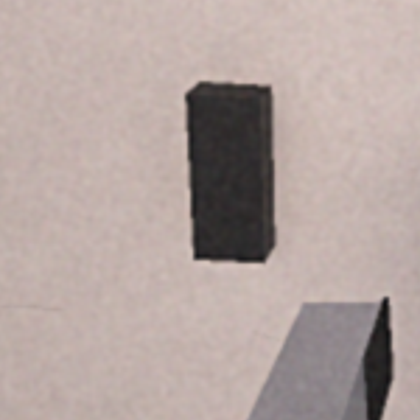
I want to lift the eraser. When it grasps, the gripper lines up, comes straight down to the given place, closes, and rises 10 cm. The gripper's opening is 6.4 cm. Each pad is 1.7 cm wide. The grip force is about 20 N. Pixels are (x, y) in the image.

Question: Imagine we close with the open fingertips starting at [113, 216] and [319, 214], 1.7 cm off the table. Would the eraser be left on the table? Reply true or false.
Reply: true
